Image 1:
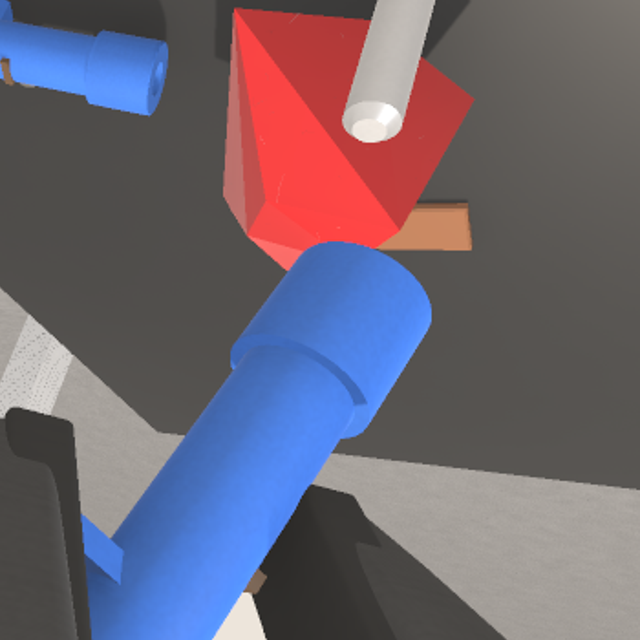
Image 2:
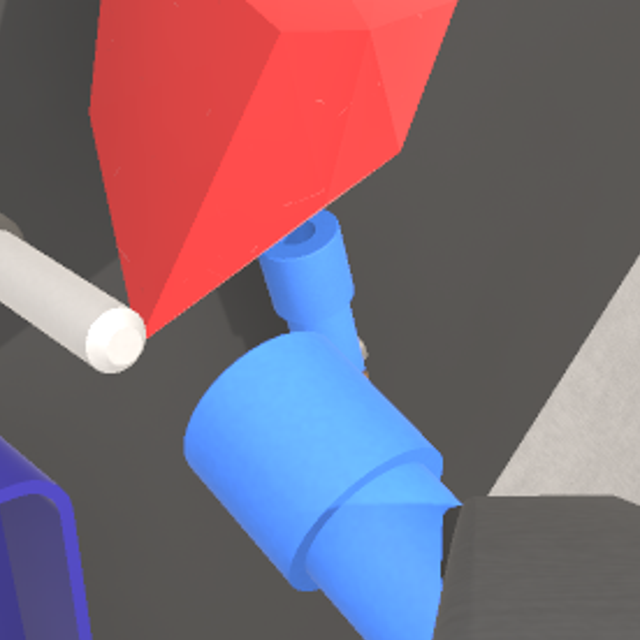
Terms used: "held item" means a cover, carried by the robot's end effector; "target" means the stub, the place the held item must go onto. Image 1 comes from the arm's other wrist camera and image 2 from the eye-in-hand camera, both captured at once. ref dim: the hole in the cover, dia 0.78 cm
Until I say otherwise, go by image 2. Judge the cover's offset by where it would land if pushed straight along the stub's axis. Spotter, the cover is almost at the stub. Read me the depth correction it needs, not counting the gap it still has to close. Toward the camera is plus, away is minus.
-3.4 mm
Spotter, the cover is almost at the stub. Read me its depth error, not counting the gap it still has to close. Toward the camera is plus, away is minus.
+3.4 mm
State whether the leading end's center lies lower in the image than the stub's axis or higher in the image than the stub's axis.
higher
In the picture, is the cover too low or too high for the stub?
It's too high in the picture.
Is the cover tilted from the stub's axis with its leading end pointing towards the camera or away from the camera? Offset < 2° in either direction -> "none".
towards
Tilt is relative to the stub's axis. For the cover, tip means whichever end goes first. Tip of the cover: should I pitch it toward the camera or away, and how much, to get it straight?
Away, 11°
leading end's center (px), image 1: (360, 294)
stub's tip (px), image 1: (369, 131)
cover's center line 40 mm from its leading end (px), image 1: (177, 562)
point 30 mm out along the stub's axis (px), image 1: (312, 330)
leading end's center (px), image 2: (260, 404)
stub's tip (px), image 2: (124, 346)
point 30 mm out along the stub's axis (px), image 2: (313, 472)
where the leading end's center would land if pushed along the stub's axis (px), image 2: (115, 311)
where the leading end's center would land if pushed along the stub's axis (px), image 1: (400, 141)
